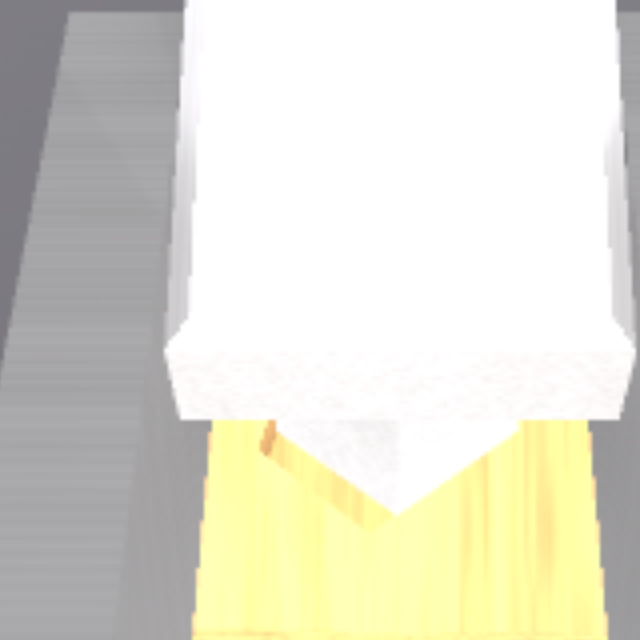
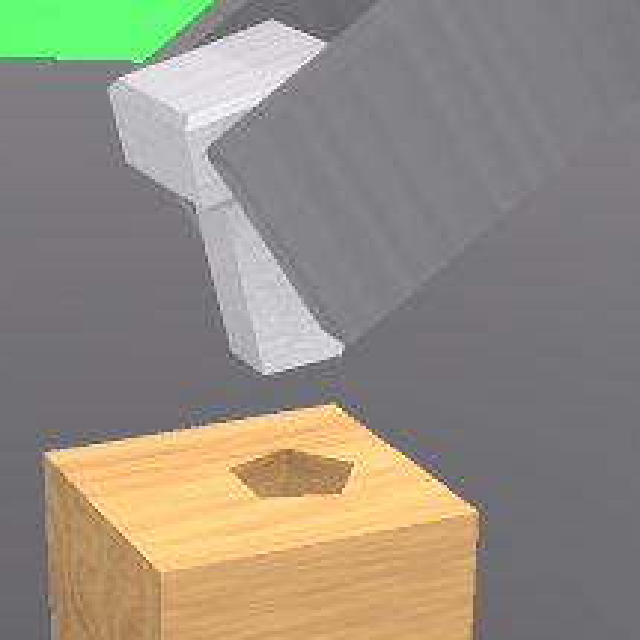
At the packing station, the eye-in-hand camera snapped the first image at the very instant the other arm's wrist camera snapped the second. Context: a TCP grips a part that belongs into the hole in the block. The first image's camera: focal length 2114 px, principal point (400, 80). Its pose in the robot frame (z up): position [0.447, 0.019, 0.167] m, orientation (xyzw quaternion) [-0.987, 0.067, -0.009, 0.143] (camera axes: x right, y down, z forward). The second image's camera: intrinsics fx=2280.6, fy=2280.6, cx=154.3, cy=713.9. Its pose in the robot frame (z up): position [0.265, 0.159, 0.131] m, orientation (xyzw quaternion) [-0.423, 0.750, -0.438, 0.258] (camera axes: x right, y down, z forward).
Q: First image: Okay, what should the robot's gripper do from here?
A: Tilt the part's upper end 13.7° toward the bottom of the picture, pivoting on its bottom. Shift the part 1.7 mm to the left and 0.7 mm toward the top of the picture. Then slide it straight in.
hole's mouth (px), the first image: (370, 413)
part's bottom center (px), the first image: (396, 394)
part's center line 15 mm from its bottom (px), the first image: (398, 277)
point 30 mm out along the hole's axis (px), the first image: (360, 329)
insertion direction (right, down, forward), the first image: [0.00, 0.28, 0.96]
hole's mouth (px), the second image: (293, 474)
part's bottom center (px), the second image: (295, 343)
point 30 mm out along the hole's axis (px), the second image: (297, 190)
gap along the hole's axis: 13.7 mm
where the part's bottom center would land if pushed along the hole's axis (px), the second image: (293, 467)
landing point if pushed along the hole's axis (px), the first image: (397, 426)
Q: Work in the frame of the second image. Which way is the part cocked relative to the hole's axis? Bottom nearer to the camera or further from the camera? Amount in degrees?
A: 5.7° further
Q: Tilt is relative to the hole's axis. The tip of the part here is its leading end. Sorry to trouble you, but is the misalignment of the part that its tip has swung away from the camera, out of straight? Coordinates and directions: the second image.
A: Yes
